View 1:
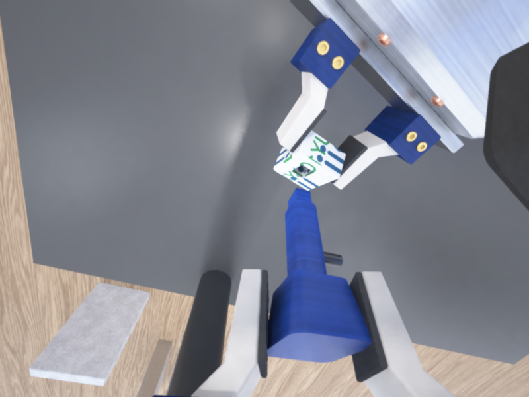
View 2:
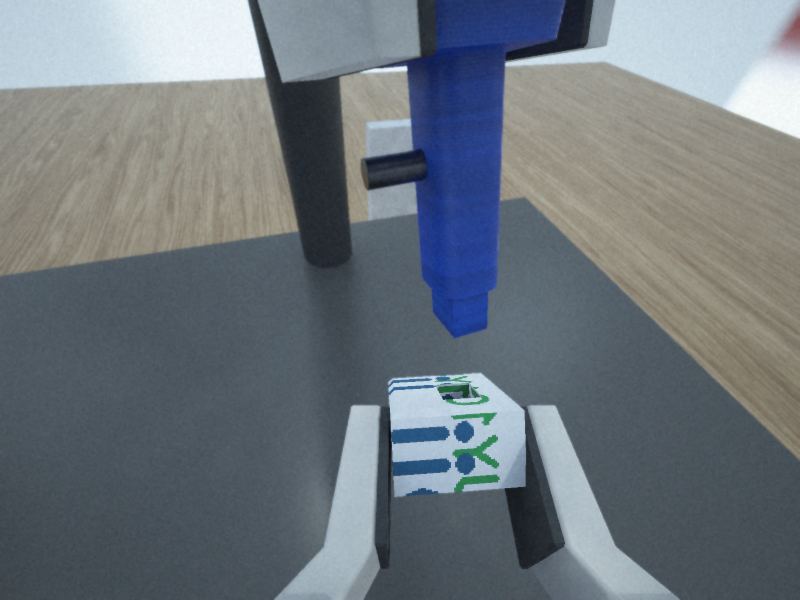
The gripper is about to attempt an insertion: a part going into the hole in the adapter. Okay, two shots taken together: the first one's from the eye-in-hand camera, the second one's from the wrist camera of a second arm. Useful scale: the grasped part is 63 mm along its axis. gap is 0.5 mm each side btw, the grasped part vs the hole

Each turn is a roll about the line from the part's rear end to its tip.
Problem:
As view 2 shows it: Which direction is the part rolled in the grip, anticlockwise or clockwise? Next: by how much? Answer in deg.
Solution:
clockwise, 20 degrees
